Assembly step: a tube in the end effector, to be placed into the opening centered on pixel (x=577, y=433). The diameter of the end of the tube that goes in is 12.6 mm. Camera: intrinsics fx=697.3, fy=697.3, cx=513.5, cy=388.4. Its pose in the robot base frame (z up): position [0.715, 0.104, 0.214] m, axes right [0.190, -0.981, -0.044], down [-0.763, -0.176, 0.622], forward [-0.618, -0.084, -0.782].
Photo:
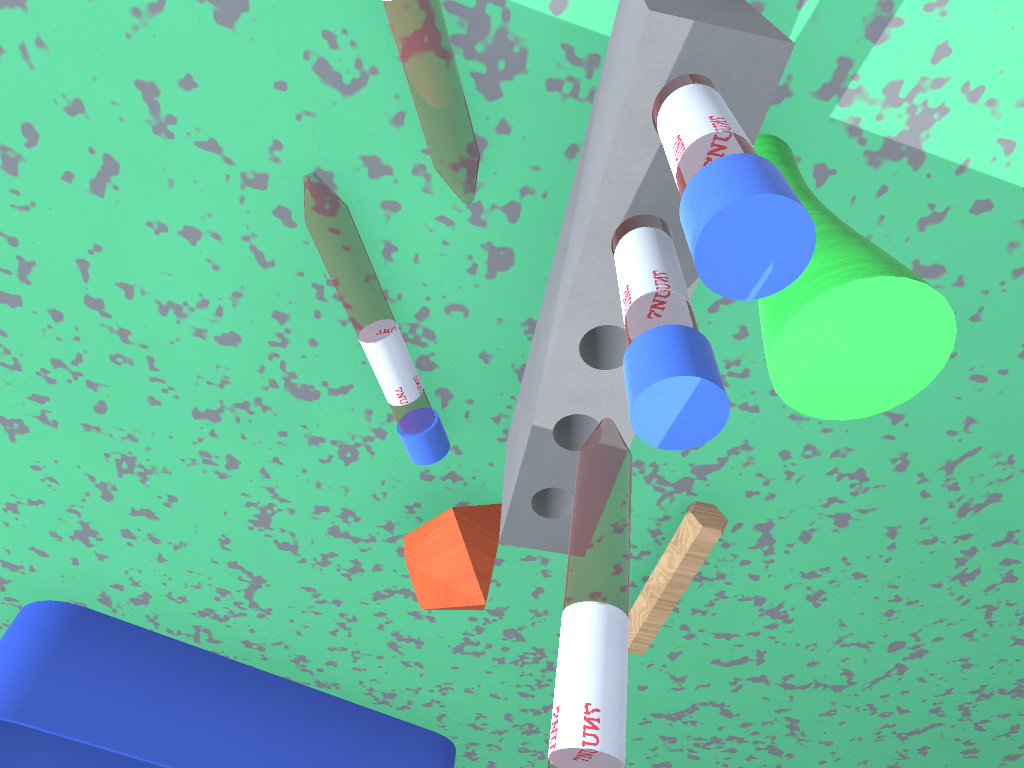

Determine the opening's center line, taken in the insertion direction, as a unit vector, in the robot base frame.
[0.00, 0.00, -1.00]
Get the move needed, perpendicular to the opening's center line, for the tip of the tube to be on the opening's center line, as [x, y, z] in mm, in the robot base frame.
[-15.0, 3.3, 0.0]
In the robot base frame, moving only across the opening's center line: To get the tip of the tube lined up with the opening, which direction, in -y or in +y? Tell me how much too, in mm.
3.3 mm +y
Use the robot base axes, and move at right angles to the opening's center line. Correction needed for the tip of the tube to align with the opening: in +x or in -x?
-x
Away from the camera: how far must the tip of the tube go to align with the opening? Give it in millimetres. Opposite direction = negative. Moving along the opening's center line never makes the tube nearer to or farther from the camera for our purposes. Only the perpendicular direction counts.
13.3
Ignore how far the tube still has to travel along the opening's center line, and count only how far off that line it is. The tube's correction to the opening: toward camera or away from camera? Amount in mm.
Away from camera, 13.3 mm.
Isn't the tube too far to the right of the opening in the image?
Yes
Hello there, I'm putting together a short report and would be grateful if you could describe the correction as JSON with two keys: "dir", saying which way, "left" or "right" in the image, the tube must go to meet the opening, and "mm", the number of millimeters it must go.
{"dir": "left", "mm": 7.7}
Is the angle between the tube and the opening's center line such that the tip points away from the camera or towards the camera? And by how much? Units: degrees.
5° towards
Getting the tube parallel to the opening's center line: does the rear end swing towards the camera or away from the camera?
towards
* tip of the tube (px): (607, 422)
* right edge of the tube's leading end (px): (613, 422)
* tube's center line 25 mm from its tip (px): (602, 506)
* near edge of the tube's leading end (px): (606, 418)
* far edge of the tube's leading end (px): (607, 426)
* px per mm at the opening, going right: 3.7
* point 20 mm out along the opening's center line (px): (579, 487)
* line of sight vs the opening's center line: 42°
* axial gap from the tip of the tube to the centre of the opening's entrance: 11.5 mm
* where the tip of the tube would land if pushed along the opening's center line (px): (604, 392)
